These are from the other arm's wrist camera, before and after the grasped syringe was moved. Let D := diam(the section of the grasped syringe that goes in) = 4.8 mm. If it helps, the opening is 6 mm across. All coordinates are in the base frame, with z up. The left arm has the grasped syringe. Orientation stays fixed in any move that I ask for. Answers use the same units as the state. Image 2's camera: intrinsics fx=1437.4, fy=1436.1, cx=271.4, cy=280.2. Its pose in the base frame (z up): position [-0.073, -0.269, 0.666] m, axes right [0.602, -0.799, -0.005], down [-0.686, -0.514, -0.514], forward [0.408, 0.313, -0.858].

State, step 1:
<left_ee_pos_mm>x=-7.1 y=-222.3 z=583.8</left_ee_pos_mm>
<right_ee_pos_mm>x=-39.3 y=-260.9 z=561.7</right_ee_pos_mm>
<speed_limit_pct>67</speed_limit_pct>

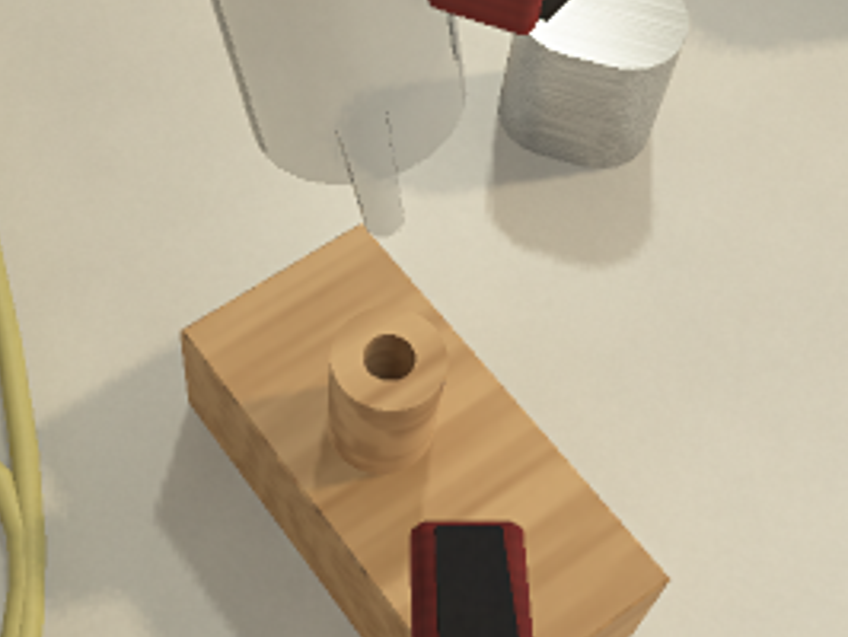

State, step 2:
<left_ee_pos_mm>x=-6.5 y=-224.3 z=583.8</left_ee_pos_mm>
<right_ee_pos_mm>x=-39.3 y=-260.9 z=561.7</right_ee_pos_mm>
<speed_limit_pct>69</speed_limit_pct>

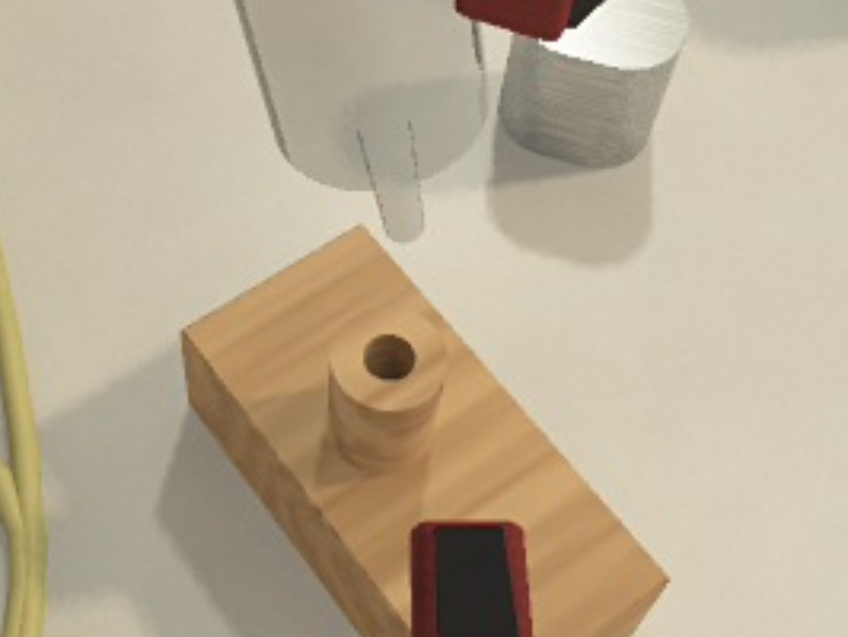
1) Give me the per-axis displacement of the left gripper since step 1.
x=0.6 y=-2.0 z=0.0
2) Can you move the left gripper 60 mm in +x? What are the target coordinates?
x=53.5 y=-224.3 z=583.8
